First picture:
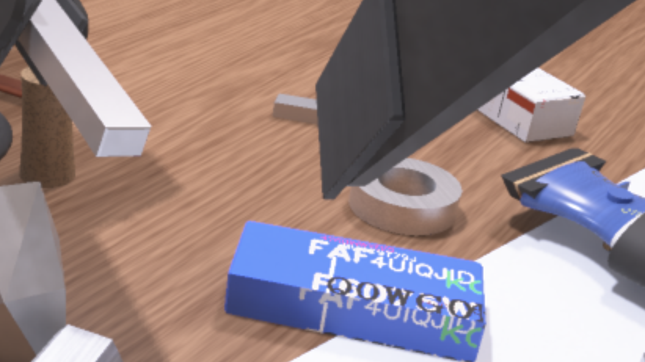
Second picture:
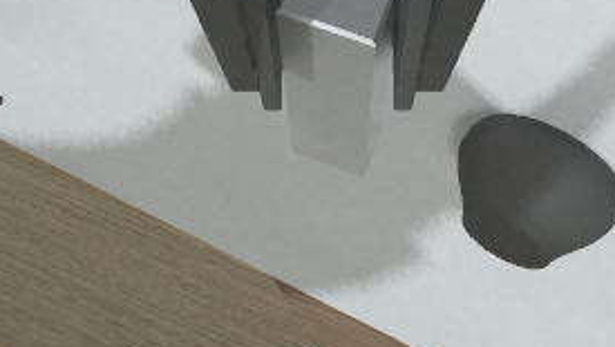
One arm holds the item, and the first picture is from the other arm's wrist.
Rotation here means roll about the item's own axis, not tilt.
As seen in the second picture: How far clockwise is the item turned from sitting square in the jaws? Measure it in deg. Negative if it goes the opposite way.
20
